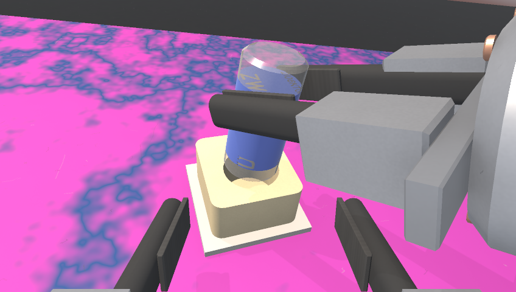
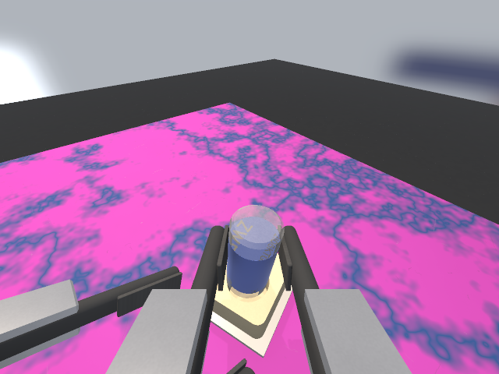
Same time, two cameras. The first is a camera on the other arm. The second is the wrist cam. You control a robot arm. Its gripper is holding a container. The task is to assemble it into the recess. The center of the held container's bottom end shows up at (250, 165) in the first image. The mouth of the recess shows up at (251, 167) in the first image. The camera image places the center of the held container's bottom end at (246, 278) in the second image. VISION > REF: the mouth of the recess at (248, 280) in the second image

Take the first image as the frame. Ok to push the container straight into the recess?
Not yet. Tilt the container's rear end 6° to the left and 2° toward the viewer, pivoting on its lower end. Move the container 0.7 mm to the right and 0.8 mm away from the viewer. Then push it straight in.
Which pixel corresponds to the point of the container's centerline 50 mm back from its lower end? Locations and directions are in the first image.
(271, 75)
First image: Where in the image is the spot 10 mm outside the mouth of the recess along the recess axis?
(252, 153)
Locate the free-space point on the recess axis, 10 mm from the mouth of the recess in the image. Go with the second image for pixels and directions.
(248, 272)
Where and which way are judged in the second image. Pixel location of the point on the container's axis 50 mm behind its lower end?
(255, 234)
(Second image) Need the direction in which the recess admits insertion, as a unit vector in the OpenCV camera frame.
[0.00, 0.77, 0.63]
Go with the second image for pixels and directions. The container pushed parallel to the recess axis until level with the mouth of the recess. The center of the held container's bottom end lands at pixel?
(246, 280)
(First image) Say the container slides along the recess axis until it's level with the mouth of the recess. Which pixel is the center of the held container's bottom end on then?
(249, 168)
